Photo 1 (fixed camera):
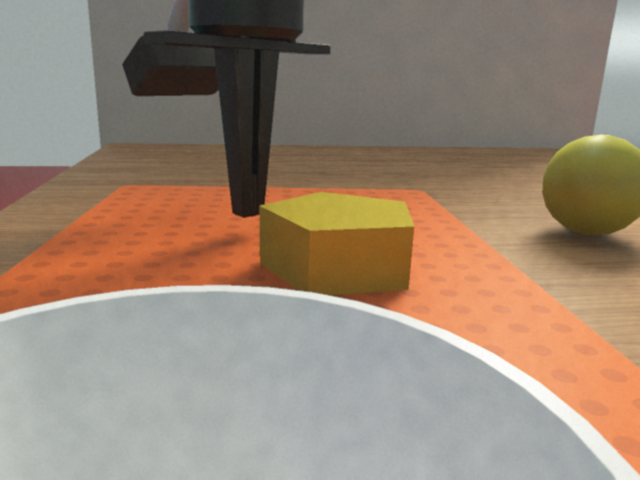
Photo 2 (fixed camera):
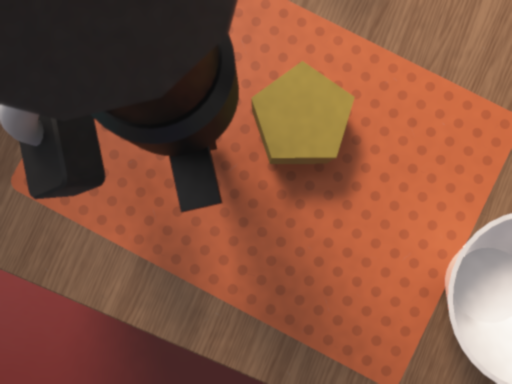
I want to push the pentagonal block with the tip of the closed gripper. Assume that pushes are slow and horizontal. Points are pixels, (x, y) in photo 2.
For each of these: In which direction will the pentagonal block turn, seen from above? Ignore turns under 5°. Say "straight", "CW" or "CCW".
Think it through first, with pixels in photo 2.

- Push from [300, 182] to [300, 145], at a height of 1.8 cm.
Center of mass: [300, 119]
Looking along the push, its line passes 0.1 cm left of the center of mass.
That leaves almost no lever to turn it.
Answer: straight
